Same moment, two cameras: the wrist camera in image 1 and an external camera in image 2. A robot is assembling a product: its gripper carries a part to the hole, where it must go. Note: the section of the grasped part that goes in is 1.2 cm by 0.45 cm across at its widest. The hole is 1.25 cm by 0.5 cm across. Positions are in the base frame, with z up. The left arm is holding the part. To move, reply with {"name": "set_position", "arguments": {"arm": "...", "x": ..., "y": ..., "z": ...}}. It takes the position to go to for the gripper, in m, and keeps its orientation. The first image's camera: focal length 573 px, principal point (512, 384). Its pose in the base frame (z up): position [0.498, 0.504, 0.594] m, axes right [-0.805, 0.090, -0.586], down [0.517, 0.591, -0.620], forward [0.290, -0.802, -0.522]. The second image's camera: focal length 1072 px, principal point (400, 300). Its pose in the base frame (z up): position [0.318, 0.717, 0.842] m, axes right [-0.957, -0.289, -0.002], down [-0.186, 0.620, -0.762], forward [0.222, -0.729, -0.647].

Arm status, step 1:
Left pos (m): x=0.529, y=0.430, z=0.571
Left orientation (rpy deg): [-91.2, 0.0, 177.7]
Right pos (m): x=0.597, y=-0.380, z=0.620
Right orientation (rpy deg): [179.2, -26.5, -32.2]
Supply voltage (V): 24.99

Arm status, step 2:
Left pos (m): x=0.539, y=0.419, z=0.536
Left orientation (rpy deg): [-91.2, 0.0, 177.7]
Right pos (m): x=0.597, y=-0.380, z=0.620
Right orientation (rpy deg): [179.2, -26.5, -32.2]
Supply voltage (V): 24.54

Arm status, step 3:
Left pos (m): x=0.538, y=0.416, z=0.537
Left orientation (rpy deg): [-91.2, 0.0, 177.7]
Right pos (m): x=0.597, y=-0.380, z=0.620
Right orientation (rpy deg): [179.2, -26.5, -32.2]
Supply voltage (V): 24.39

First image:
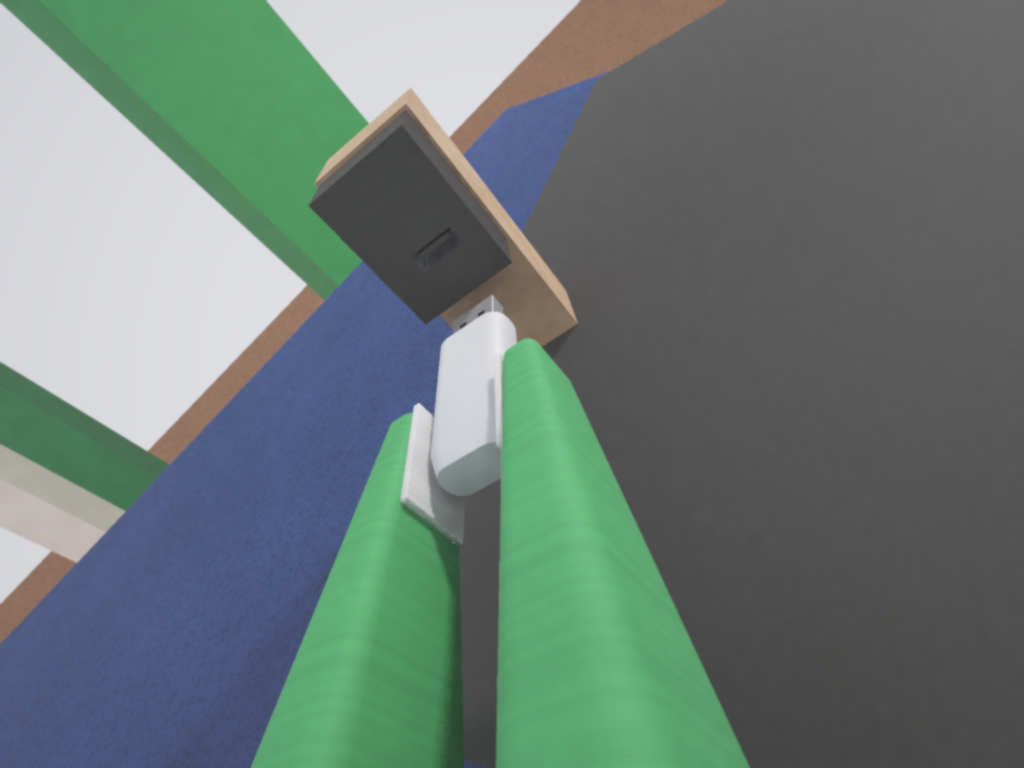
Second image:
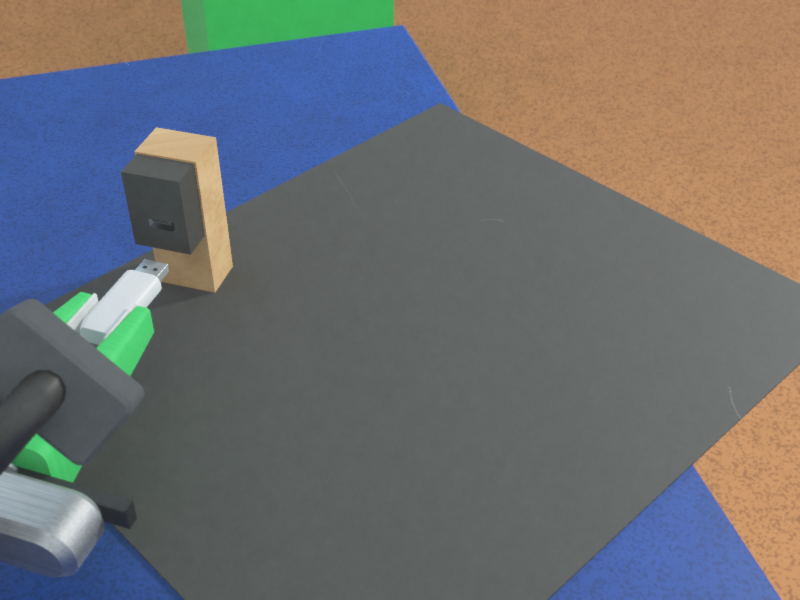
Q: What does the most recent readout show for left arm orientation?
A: [-91.2, 0.0, 177.7]
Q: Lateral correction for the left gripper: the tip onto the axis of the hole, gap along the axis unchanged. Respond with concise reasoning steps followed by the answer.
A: Now at x=0.538, y=0.416, z=0.537
Move by x=0.000, y=0.000, z=0.016
x: 0.538 + 0.000 = 0.538
y: 0.416 + 0.000 = 0.416
z: 0.537 + 0.016 = 0.553
=> {"name": "set_position", "arguments": {"arm": "left", "x": 0.538, "y": 0.416, "z": 0.553}}
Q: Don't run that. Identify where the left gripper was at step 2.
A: x=0.539, y=0.419, z=0.536
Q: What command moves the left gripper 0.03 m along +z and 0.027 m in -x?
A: {"name": "set_position", "arguments": {"arm": "left", "x": 0.511, "y": 0.416, "z": 0.567}}
